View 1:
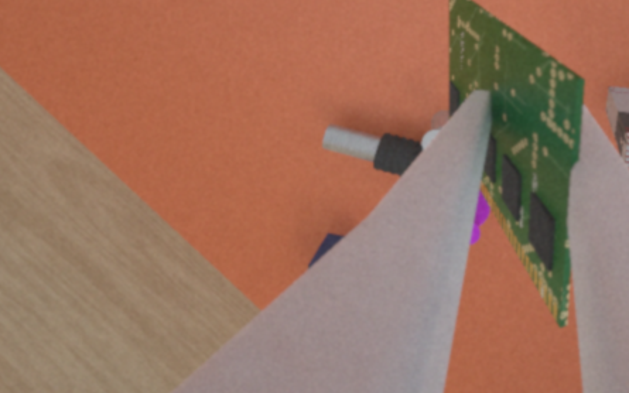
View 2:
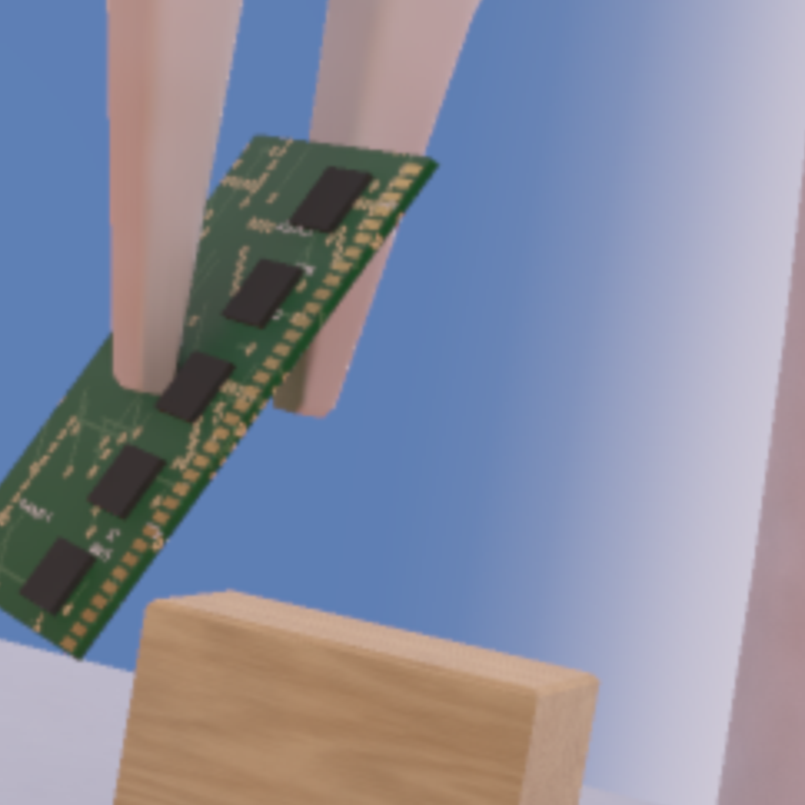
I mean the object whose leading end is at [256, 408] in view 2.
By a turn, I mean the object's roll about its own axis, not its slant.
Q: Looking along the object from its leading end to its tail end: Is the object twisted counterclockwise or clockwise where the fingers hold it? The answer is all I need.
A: Clockwise
